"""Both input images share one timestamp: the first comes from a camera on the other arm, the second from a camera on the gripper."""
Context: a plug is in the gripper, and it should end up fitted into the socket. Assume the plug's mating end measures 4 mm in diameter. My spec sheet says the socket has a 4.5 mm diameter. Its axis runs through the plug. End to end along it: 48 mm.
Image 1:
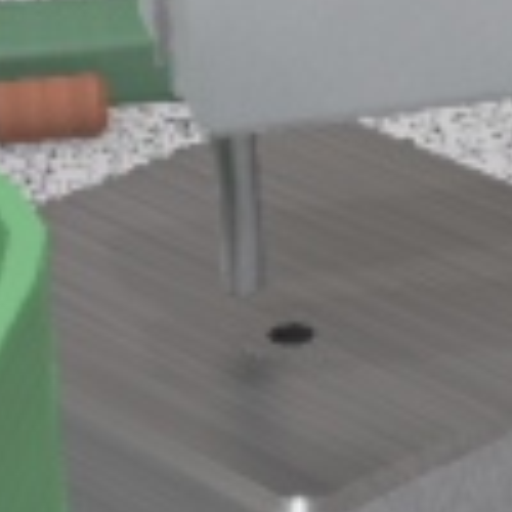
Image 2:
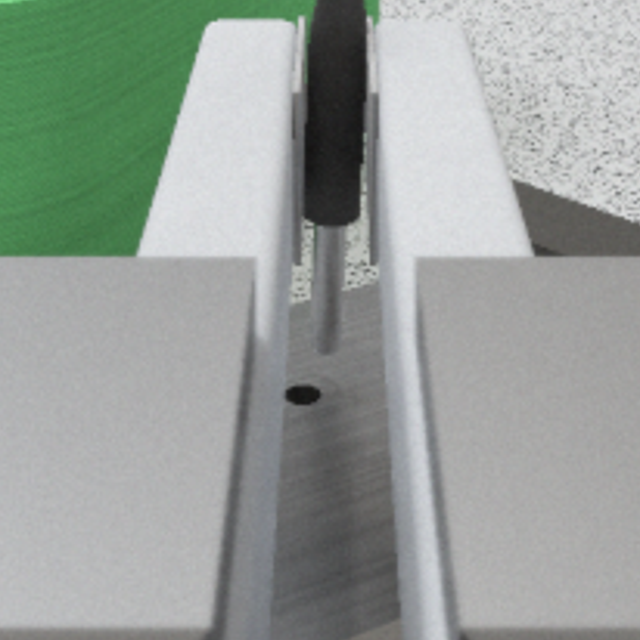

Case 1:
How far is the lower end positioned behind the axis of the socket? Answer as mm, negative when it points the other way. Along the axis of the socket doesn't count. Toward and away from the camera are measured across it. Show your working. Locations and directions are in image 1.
Image 1: lower end at (244, 290), socket at (291, 335)
Image 2: lower end at (324, 349), socket at (302, 395)
Let g be the gap along the axis, d the offset away from image 1's camera, and s the offset to the right in image 1
s ≈ -4.2 mm
In image 1 it looks 4.3 mm out along the axis: 0.89 g + 0.45 d = 4.3
In image 2 it looks 2.7 mm across the axis (right is positive): 0.98 d - 0.21 s = 2.7
Solving: g = 3.9 mm, d = 1.9 mm
So: 1.9
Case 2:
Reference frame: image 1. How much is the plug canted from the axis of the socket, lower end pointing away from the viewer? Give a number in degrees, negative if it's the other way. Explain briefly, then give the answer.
Lower end at (244, 290)
10 mm back along its center line: (237, 191)
If it were straight, that would be at (238, 192)
The difference has a component of 1.8 px away from the viewer
At about 4.49 px/mm, that's 1.8 / 4.49 = 0.4 mm
Its rear end leans asin(0.4 / 10) = 2° that way, so its lower end points toward the viewer
So: -2
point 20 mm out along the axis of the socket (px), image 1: (281, 137)
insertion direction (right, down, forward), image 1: [0.05, 0.95, 0.32]
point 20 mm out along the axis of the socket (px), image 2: (301, 242)
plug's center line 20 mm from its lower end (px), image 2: (331, 198)
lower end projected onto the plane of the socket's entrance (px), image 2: (324, 378)
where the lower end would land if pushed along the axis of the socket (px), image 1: (246, 328)
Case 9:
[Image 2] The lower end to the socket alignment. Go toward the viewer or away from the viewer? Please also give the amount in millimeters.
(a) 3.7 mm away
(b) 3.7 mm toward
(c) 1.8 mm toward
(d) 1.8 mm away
b
